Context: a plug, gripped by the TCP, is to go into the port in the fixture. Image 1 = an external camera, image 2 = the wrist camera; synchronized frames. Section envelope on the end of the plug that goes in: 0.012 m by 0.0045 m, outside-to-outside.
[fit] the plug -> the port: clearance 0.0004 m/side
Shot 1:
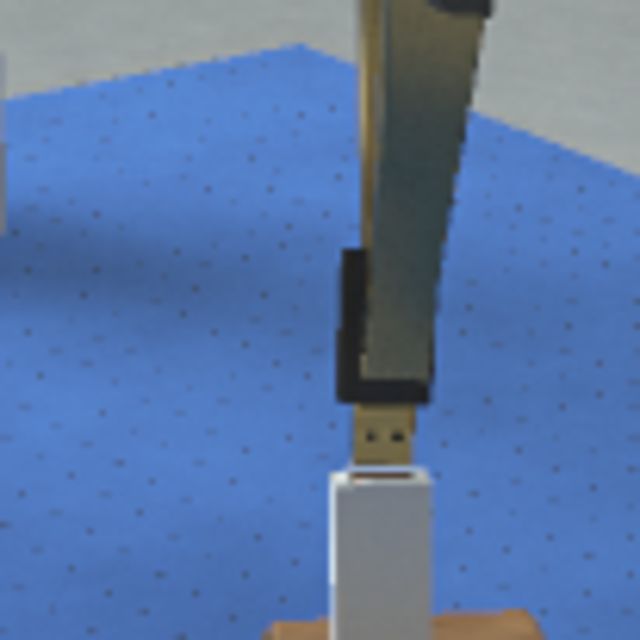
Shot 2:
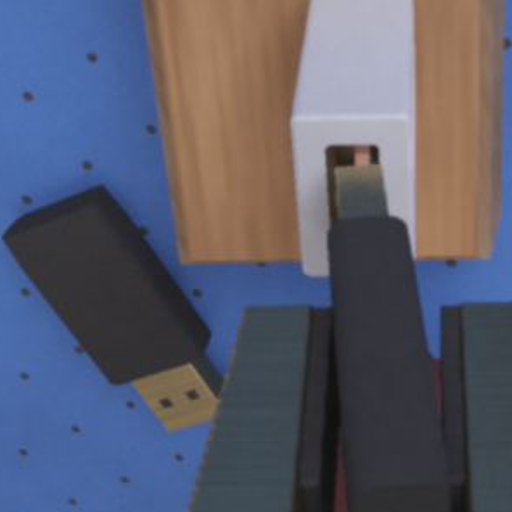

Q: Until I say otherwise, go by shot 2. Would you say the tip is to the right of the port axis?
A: yes
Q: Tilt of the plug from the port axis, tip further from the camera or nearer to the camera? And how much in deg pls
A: 2 degrees nearer
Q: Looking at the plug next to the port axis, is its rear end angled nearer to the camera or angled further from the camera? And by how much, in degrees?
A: 2 degrees further
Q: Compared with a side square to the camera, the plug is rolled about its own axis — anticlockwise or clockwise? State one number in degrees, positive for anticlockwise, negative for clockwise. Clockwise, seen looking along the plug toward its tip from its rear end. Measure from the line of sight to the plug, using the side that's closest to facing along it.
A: -3
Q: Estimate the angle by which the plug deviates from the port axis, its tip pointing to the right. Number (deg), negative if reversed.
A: -6
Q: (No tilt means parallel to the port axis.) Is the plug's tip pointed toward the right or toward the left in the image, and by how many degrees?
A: Toward the left, 6°
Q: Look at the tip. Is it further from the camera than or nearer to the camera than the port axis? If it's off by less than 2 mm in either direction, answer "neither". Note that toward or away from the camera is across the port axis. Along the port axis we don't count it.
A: neither
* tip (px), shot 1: [381, 464]
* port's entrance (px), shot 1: [380, 476]
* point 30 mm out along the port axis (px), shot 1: [379, 326]
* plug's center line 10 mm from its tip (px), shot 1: [383, 413]
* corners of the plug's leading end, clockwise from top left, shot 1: [349, 462], [411, 463], [413, 466], [351, 465]
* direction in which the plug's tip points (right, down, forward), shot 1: [-0.05, 0.99, 0.11]
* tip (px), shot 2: [360, 215]
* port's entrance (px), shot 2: [354, 200]
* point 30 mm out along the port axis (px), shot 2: [339, 409]
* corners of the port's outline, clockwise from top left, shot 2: [324, 144], [379, 143], [383, 252], [331, 253]
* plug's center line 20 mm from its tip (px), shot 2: [377, 356]
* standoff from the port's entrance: 2.2 mm
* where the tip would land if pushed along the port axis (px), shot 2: [361, 202]
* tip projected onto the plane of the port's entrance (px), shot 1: [381, 475]
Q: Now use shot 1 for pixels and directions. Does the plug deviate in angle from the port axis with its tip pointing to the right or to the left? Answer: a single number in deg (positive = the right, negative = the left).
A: -2
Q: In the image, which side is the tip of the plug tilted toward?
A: Left
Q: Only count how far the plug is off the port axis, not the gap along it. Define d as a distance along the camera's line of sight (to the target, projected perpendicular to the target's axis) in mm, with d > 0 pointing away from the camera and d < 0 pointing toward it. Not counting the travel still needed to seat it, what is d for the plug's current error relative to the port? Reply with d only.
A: 0.7
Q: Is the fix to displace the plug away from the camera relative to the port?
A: No
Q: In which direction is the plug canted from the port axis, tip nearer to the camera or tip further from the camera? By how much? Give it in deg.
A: 6 degrees nearer
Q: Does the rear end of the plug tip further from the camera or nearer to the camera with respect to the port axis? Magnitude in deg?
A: 6 degrees further
